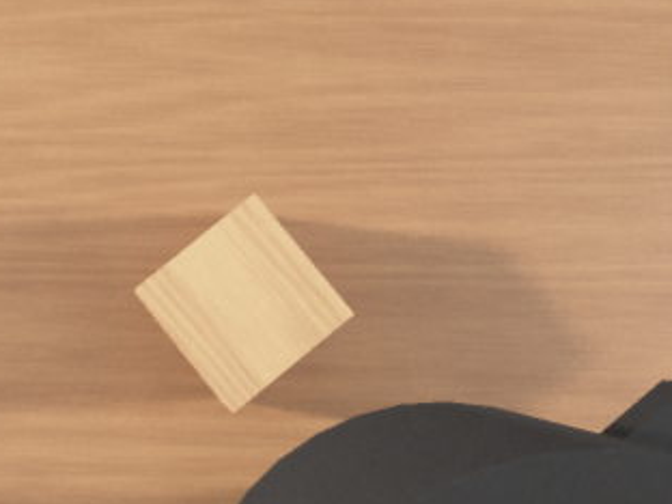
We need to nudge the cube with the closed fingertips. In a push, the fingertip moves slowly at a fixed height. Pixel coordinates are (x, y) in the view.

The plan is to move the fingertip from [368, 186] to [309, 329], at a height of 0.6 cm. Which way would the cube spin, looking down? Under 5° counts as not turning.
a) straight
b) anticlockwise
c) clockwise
c
